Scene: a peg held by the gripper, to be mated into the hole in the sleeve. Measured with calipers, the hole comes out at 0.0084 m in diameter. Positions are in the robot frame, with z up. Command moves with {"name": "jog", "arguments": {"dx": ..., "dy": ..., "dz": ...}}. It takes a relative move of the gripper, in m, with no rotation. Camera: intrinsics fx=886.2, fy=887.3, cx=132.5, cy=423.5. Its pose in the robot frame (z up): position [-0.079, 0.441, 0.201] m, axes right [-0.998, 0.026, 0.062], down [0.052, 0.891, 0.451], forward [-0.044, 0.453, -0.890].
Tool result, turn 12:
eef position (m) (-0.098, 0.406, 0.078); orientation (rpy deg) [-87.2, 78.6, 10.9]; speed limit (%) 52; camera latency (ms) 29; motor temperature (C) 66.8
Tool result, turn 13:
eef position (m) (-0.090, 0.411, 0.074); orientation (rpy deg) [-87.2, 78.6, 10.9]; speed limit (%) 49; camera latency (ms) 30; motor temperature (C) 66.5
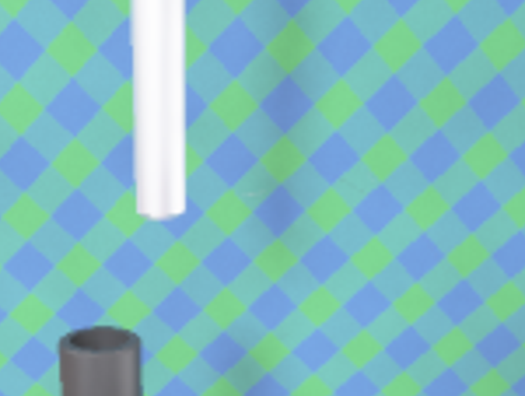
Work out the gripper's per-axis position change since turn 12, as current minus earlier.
(0.008, 0.005, -0.004)

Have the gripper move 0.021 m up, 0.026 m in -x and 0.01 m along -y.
{"name": "jog", "arguments": {"dx": -0.026, "dy": -0.010, "dz": 0.021}}
